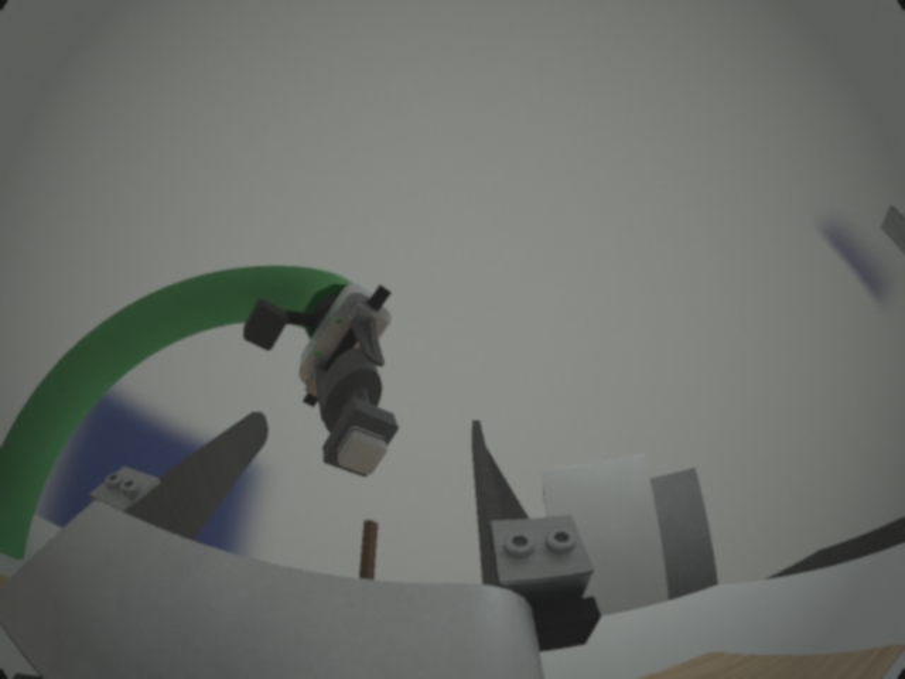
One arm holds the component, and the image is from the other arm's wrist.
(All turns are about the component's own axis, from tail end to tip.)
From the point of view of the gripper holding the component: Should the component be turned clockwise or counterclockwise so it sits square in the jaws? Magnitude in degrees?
counterclockwise, 3°
